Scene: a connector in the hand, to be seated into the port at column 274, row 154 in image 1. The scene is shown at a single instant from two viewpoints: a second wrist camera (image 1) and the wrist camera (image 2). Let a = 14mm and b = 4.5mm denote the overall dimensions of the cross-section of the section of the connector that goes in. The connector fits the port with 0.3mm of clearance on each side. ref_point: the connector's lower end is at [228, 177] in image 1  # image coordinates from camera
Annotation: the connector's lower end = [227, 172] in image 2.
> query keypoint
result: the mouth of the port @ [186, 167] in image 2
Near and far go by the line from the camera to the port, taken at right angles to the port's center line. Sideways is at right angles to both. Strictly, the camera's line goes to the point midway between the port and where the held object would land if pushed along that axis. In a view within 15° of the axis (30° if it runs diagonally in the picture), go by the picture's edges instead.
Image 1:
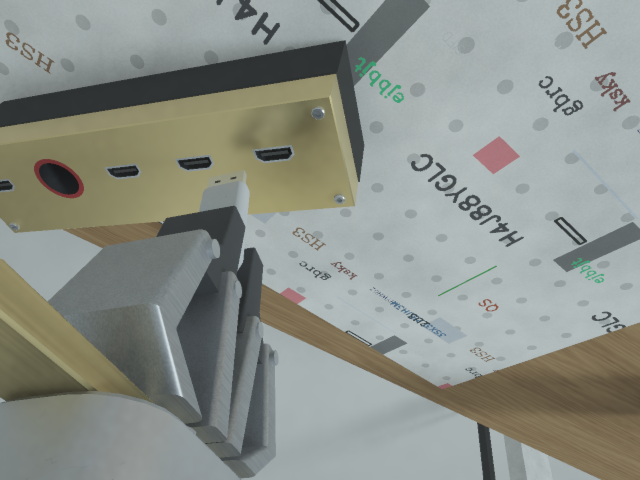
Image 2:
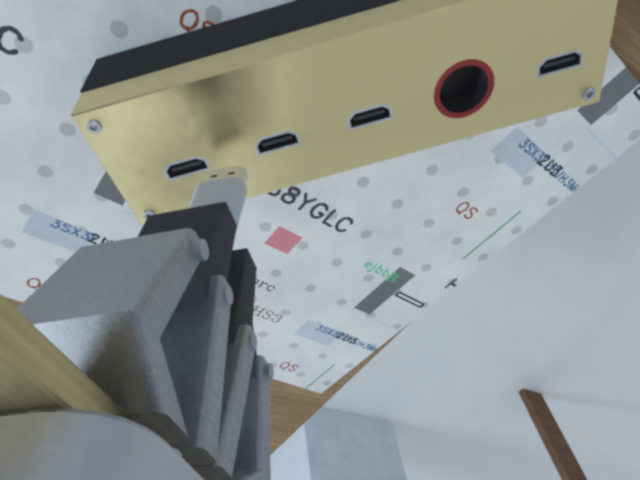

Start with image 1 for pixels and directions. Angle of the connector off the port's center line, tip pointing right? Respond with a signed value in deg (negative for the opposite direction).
-10
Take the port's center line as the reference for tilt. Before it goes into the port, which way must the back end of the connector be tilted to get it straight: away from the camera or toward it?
The back end must be tilted 6° away from the camera.
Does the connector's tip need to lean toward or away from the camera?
It needs to lean toward the camera.
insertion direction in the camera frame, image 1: [0.14, -0.71, 0.69]
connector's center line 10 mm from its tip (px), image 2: [221, 190]
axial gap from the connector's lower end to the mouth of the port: 11.8 mm
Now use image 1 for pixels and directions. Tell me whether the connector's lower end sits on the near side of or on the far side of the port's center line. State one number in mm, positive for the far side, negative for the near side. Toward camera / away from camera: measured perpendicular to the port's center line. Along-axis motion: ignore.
10.2
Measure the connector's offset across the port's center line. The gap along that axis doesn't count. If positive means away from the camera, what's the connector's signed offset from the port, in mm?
+10.2 mm
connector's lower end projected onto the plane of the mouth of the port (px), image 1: [237, 160]
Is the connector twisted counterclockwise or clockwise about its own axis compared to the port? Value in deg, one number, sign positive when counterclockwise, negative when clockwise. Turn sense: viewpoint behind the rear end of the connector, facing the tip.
0
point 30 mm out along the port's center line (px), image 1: [255, 204]
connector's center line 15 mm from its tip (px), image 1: [224, 202]
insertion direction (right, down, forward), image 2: [-0.14, -0.66, 0.74]
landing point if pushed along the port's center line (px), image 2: [227, 154]
